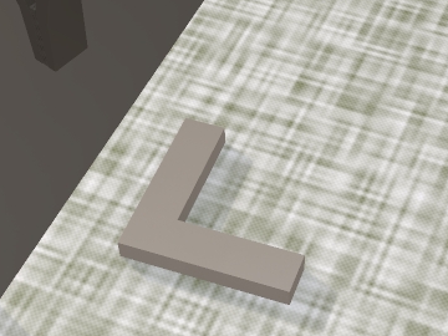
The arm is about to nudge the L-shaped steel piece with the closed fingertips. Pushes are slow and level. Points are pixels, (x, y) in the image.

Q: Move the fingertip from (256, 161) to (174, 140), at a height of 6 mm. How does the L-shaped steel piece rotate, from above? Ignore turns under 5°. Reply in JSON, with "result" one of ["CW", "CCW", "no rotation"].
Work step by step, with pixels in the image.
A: In the image, it goes mostly left.
The center of mass is at (198, 219).
The push's line passes above the center of mass.
Pushing left, above the center of mass, turns it counterclockwise.
Answer: {"result": "CCW"}
